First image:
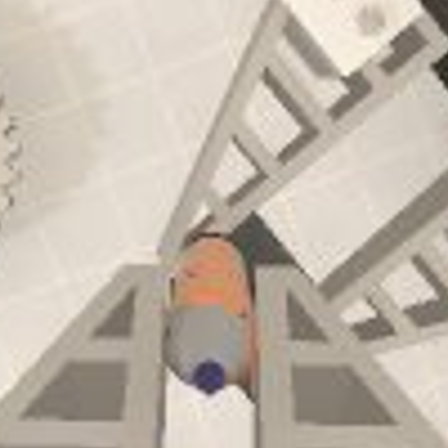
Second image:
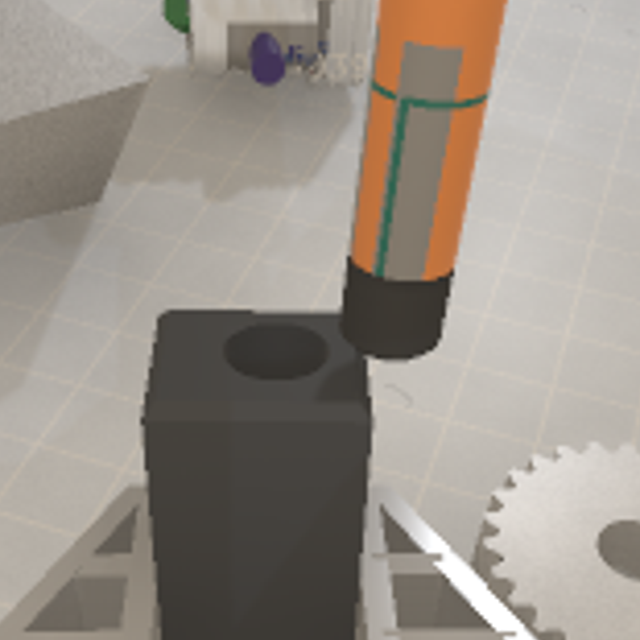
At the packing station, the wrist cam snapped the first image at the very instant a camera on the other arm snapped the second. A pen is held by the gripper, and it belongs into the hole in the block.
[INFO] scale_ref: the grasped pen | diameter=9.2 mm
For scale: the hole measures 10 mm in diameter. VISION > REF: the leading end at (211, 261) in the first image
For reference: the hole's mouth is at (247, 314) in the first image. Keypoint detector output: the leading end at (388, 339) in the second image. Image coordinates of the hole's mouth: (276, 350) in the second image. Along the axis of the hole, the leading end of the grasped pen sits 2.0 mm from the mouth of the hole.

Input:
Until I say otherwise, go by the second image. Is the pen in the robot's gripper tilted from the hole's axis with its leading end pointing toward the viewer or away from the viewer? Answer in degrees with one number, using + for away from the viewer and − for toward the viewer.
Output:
+1
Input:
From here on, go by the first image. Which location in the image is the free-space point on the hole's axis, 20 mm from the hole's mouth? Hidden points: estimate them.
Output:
(255, 346)
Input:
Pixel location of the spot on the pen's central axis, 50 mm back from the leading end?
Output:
(210, 317)
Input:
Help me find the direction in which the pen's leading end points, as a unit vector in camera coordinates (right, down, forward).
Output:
[-0.01, -0.16, 0.99]
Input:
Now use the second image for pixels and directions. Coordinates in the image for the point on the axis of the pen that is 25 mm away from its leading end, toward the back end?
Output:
(434, 54)
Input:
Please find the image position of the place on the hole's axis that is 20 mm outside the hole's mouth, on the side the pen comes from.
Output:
(278, 137)
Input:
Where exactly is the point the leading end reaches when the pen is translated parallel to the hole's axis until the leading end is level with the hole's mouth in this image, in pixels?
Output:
(386, 358)
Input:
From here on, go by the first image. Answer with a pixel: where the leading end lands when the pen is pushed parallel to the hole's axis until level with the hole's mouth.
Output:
(211, 259)
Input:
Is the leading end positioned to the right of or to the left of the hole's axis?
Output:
Left
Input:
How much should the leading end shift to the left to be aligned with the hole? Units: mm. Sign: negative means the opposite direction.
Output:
-5.6
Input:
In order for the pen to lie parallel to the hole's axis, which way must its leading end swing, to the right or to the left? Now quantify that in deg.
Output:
Left, 1°
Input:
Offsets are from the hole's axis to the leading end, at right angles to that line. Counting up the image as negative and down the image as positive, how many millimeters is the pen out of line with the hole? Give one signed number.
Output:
-8.6 mm
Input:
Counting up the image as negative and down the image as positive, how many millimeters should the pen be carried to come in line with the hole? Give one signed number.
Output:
+8.6 mm
